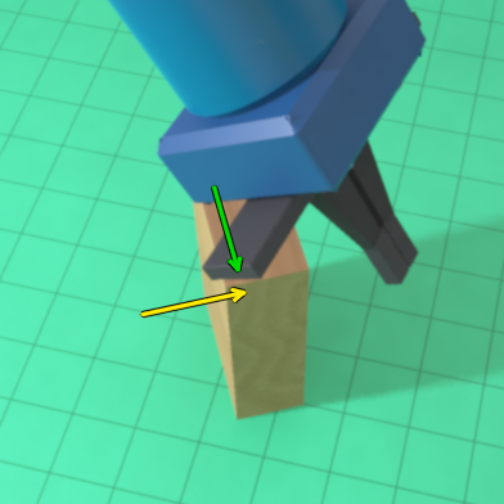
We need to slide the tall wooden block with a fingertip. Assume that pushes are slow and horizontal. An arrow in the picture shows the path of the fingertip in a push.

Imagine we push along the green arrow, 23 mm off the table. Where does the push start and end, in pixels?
From [214, 187] to [237, 269]

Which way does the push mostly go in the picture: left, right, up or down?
down

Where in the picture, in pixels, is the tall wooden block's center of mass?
[249, 284]

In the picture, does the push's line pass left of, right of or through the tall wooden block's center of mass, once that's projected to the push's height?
Through it

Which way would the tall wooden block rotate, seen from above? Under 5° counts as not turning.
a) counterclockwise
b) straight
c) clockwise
b
